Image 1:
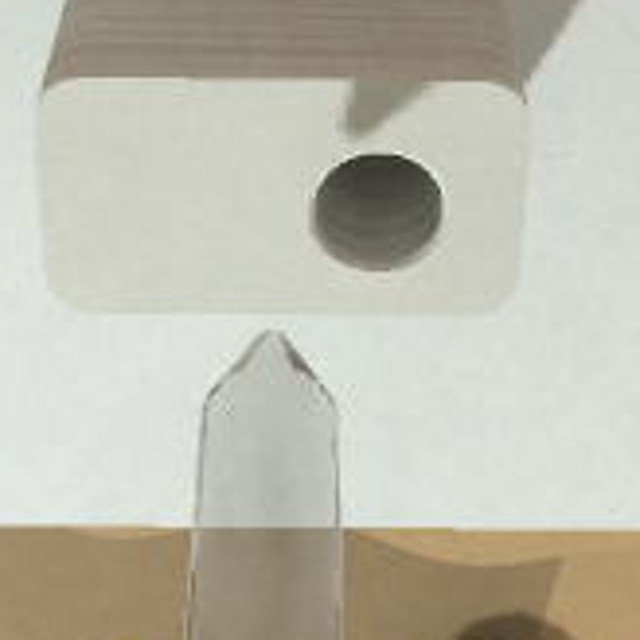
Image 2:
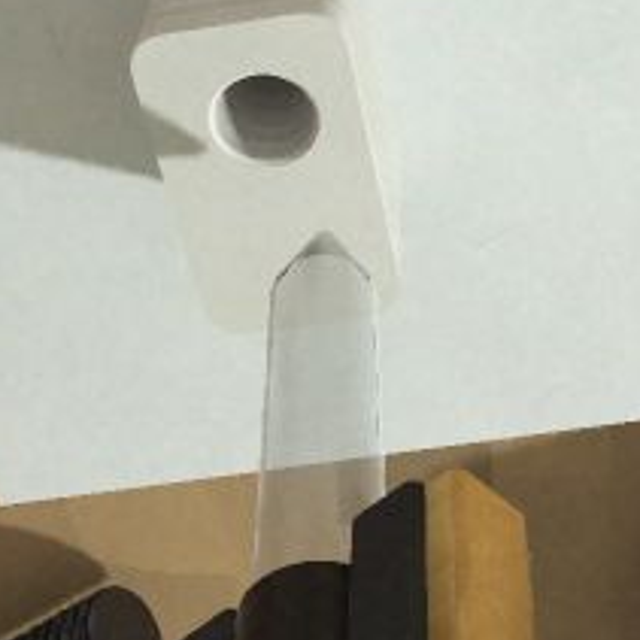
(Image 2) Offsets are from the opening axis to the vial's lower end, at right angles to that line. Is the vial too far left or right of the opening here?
right
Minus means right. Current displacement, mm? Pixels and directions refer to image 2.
-9.2 mm
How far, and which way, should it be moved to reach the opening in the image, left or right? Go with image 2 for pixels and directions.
9.2 mm left
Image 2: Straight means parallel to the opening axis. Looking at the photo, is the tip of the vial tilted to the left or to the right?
To the left.
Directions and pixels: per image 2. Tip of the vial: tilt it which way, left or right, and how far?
2° to the right
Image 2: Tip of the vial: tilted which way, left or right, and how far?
2° to the left
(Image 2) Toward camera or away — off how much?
7.9 mm away from the camera.
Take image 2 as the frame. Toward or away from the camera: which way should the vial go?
Toward the camera
